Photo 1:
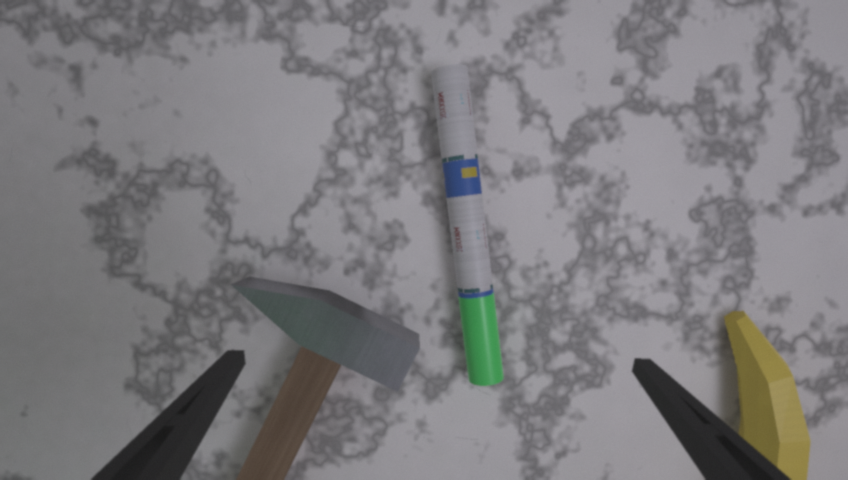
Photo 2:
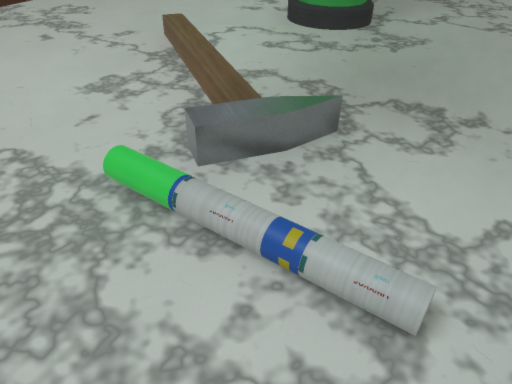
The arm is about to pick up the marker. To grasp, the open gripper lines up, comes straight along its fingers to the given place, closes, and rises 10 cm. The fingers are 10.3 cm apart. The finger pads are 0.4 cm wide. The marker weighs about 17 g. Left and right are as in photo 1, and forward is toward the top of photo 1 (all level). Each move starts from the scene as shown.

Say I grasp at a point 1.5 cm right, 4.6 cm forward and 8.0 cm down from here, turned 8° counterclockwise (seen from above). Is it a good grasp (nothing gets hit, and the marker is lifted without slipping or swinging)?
No.

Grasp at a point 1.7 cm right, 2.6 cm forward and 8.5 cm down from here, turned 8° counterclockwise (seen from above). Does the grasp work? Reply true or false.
true

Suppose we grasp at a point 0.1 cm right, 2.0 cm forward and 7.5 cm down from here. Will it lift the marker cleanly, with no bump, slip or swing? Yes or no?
No

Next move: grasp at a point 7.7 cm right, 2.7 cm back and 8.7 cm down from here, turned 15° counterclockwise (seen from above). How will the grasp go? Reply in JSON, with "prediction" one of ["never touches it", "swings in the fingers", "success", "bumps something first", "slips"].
{"prediction": "bumps something first"}

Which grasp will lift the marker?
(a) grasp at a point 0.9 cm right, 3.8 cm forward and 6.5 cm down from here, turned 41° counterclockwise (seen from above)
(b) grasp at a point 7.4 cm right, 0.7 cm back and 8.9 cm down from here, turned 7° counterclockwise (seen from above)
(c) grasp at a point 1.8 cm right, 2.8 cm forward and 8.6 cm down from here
(c)
